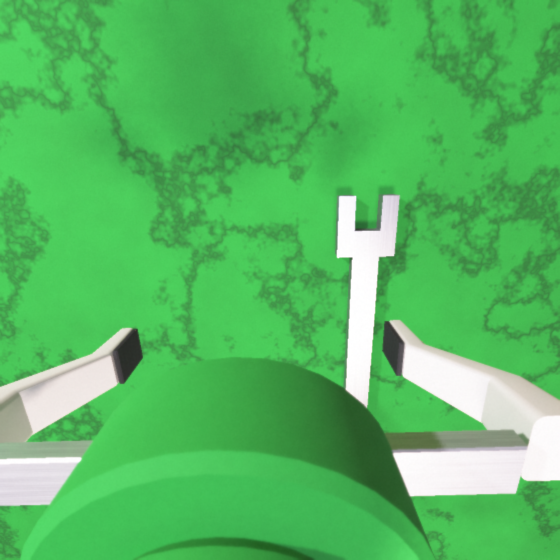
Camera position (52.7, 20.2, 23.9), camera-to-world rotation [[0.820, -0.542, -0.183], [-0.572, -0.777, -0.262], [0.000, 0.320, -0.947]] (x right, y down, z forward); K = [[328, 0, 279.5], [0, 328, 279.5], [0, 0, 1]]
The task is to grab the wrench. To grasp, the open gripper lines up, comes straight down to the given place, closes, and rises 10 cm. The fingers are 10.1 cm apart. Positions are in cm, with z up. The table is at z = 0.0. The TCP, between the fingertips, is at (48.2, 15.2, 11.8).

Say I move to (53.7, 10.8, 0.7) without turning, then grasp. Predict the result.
It's held firmly, and lifts cleanly.
